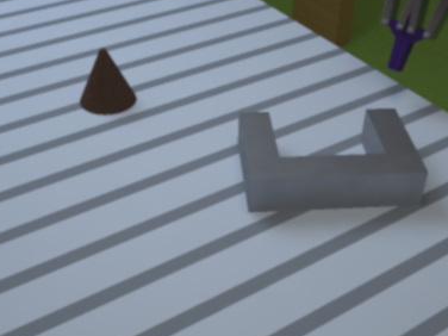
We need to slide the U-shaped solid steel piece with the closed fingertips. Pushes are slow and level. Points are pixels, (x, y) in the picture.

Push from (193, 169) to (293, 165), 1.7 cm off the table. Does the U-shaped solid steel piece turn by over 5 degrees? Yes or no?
No
